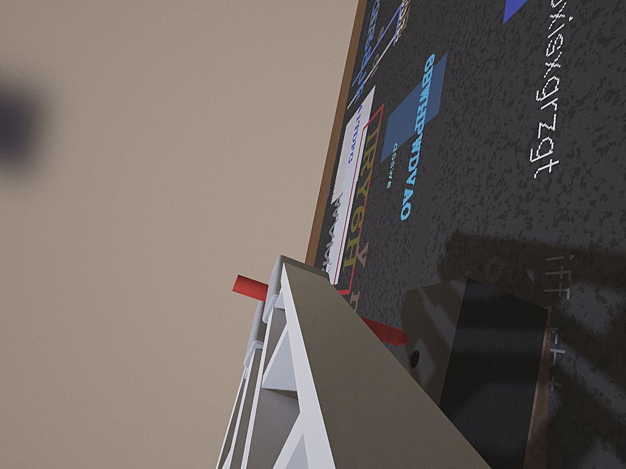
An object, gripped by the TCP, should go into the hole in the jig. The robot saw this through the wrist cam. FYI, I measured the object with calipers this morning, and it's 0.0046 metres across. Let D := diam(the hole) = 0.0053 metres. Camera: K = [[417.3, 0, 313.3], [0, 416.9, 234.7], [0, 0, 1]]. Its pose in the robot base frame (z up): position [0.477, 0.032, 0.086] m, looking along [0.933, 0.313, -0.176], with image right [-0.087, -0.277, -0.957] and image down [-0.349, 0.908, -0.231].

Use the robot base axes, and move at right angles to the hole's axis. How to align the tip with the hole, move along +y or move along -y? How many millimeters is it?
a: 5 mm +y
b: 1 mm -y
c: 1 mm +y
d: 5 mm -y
a
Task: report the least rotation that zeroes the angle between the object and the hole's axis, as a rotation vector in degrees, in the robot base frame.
[0, 3, 0]
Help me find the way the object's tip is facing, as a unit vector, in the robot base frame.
[-0.03, 0.11, -0.99]
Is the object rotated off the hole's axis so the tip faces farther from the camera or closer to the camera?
farther
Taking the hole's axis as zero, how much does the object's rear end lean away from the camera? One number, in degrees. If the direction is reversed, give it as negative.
-2.1
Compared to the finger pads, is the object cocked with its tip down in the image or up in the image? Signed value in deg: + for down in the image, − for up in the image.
-0.4
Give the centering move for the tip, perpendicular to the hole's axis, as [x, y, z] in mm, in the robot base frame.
[-0.1, 4.5, 0.5]
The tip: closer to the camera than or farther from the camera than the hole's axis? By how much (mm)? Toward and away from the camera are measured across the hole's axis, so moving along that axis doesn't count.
closer, 2 mm
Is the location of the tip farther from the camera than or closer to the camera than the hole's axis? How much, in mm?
closer, 2 mm
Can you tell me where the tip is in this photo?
[408, 341]
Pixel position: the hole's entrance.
[414, 358]
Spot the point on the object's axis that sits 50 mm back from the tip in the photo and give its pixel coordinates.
[242, 285]
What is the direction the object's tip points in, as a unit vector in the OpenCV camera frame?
[0.92, 0.34, 0.18]
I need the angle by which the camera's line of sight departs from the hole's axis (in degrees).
64.2°
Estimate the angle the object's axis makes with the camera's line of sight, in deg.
63.3°
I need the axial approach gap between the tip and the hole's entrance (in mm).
4 mm
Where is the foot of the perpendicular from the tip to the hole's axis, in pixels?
[401, 353]
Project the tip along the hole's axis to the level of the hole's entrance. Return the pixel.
[421, 345]
